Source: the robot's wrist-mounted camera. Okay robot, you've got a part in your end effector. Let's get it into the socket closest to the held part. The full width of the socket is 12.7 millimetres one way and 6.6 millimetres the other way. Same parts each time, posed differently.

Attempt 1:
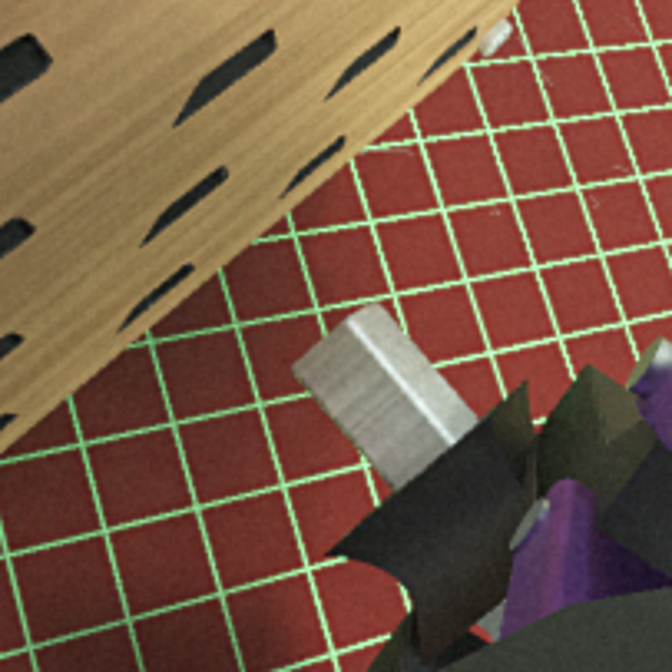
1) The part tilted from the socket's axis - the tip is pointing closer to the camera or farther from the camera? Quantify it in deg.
farther, 1 degree

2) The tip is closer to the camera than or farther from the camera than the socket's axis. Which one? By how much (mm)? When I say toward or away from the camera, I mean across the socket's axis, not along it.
closer, 2.0 mm

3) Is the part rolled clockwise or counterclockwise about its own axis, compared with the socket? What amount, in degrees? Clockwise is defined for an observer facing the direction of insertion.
counterclockwise, 41 degrees
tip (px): [326, 339]
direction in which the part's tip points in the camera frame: [-0.65, -0.76, -0.04]

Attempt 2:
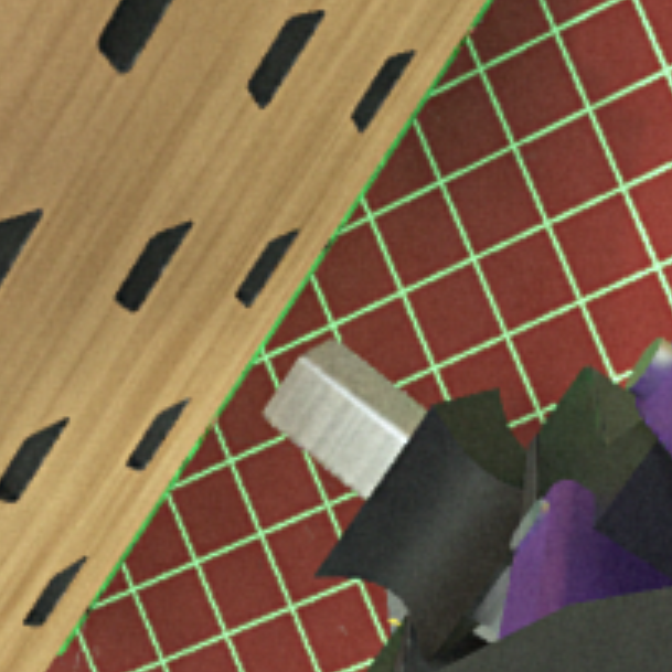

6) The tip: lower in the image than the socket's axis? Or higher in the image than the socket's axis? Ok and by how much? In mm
0.0 mm

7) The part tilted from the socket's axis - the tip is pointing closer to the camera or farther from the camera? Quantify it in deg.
0 degrees

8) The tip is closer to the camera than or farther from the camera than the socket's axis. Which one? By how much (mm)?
0.0 mm

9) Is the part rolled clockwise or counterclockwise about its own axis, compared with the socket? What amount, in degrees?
0 degrees
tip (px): [293, 382]
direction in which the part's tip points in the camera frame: [-0.78, -0.60, 0.16]

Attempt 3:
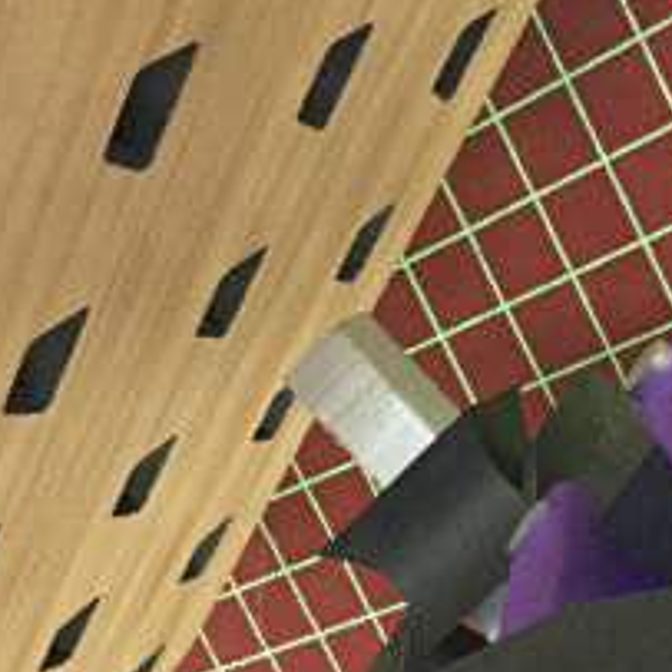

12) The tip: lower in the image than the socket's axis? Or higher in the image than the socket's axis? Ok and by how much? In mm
higher, 1.6 mm

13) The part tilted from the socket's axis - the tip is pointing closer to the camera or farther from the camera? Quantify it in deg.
closer, 7 degrees

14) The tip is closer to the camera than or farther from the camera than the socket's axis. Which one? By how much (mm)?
farther, 0.1 mm

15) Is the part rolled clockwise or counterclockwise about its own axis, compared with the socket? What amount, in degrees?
clockwise, 16 degrees
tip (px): [316, 349]
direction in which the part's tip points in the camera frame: [-0.68, -0.73, 0.06]

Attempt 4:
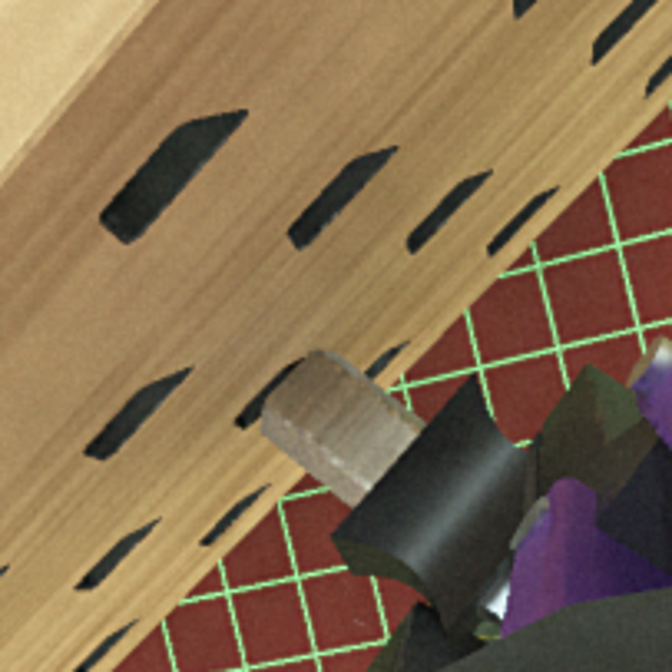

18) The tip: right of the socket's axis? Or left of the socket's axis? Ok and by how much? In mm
right, 2.4 mm

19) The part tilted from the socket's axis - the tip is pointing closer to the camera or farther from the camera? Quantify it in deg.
farther, 4 degrees

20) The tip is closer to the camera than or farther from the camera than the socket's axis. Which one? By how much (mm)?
closer, 0.8 mm

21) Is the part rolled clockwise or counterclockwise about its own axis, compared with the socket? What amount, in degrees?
clockwise, 28 degrees
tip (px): [293, 383]
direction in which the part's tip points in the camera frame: [-0.78, -0.60, 0.16]

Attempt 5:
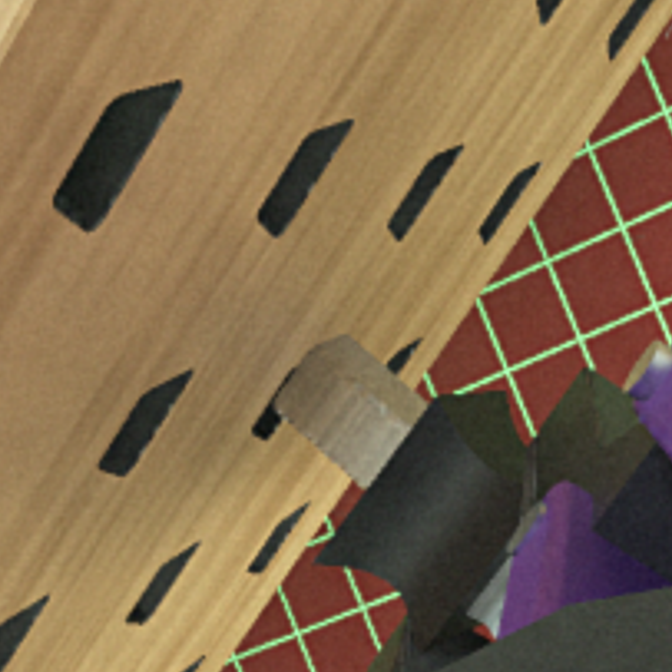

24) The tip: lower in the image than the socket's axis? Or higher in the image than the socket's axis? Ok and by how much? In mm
higher, 3.3 mm

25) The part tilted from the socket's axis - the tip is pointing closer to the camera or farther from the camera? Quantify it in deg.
farther, 2 degrees

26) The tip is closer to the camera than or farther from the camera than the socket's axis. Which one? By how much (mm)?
closer, 1.2 mm

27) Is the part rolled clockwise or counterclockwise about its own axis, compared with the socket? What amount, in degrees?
clockwise, 3 degrees
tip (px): [303, 375]
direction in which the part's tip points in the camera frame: [-0.76, -0.62, 0.21]
